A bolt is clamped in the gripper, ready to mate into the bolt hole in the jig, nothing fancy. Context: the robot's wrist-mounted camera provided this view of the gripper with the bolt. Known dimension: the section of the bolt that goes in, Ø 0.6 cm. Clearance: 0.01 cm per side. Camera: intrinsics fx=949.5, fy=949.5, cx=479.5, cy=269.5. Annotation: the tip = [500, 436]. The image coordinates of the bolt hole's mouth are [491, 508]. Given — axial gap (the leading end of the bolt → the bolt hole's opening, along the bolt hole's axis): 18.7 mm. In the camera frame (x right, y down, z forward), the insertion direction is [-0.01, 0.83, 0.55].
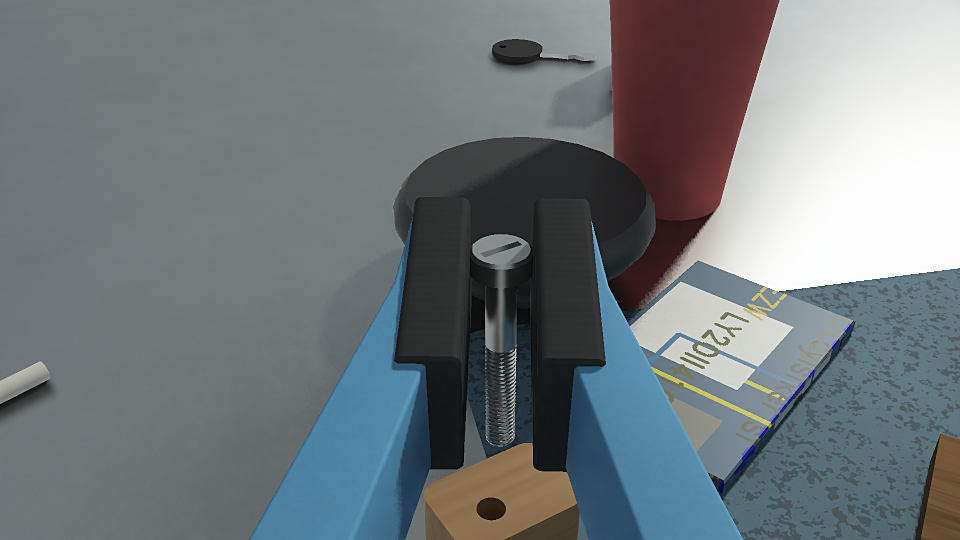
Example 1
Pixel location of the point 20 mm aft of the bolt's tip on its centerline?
[500, 358]
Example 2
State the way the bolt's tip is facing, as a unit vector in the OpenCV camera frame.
[0.01, 0.84, 0.54]
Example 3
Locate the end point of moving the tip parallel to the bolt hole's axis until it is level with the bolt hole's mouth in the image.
[498, 502]
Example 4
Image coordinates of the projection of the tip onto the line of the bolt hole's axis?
[492, 443]
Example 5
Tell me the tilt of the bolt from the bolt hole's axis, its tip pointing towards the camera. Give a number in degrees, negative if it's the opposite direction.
1
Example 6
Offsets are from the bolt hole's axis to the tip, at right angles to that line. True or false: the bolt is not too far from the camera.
False
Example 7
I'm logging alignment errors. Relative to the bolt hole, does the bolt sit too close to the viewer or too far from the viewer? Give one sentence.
It sits too far from the viewer.
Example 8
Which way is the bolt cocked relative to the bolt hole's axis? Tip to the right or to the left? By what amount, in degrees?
right, 1°
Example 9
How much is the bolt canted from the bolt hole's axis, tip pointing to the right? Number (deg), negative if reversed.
1
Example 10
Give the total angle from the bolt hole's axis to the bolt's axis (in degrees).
1°
